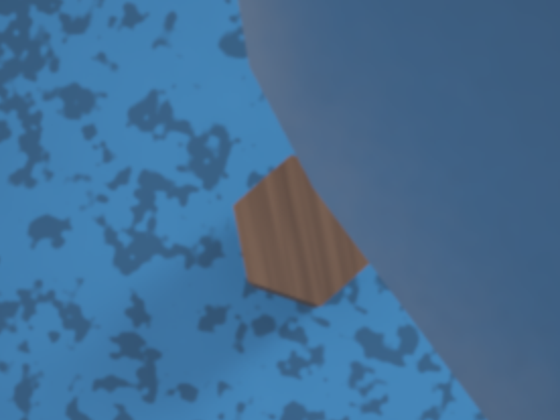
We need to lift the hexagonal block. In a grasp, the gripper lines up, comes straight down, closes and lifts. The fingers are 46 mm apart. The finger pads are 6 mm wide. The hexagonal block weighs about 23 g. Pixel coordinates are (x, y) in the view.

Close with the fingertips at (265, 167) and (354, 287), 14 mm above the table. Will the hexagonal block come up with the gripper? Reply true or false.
true
